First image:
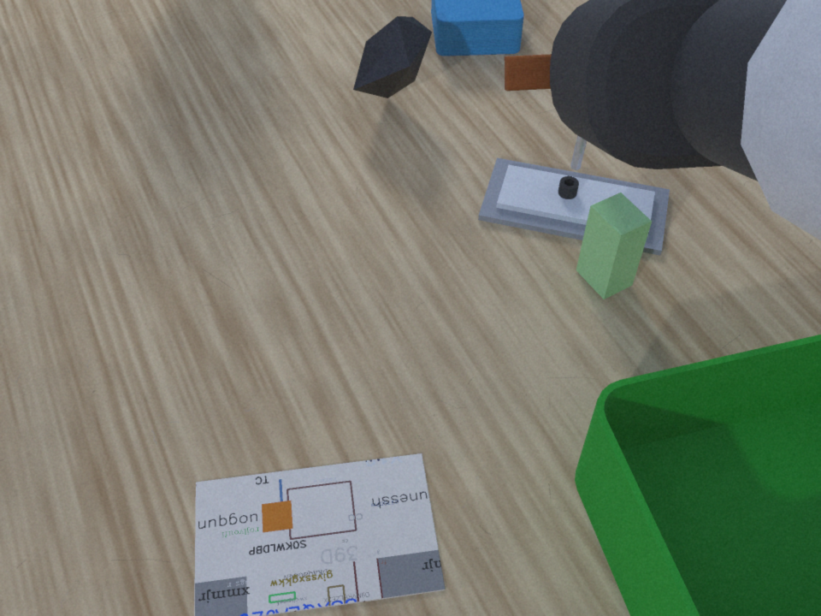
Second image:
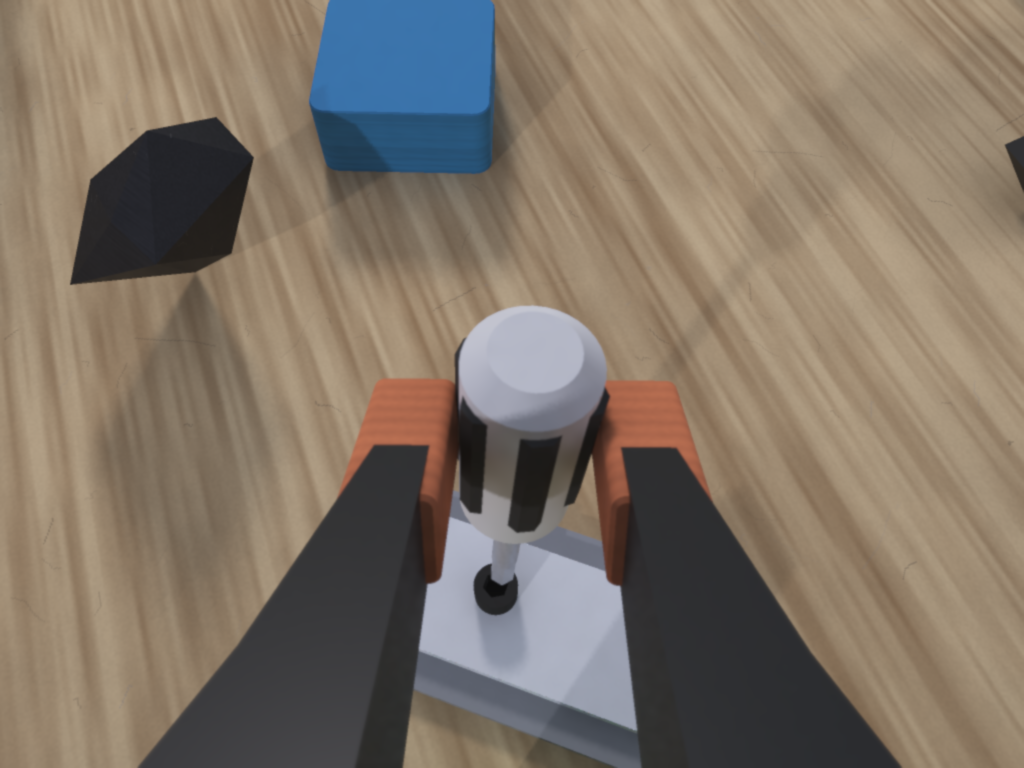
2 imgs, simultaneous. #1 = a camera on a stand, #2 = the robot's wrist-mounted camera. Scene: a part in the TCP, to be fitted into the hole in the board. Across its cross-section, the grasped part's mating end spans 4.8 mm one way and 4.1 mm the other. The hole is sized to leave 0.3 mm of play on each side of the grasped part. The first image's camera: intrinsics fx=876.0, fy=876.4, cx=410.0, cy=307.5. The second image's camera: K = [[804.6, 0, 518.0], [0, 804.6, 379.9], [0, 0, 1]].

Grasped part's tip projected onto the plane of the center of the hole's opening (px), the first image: (572, 182)
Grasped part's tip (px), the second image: (502, 573)
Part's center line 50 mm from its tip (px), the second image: (518, 462)
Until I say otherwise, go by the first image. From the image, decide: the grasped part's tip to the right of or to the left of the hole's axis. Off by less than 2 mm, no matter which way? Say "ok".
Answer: ok
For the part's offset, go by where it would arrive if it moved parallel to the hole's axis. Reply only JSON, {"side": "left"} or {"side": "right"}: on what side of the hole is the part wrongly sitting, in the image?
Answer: {"side": "right"}
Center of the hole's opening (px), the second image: (495, 585)
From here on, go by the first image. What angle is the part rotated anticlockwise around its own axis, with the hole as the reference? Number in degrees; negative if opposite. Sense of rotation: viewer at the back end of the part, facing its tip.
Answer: +19
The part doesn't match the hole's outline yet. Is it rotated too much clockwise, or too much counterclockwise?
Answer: It's rotated too much counterclockwise.
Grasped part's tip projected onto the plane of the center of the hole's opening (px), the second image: (502, 586)
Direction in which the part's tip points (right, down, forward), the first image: [-0.05, 0.67, 0.74]
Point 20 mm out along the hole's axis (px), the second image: (494, 557)
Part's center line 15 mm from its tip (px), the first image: (581, 141)
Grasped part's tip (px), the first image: (575, 167)
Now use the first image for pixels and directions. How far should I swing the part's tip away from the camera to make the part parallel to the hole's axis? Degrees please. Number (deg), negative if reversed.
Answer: +3
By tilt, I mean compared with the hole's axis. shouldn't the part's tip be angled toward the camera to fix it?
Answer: no
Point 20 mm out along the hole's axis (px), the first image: (575, 149)
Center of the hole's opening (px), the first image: (569, 182)
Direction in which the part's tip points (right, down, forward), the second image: [-0.06, 0.51, 0.86]
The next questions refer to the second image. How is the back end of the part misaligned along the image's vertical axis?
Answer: Tilted up
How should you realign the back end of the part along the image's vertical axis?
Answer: Tilt it down
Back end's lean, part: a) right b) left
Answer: a
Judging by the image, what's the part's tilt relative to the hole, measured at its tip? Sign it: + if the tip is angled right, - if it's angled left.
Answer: -3°
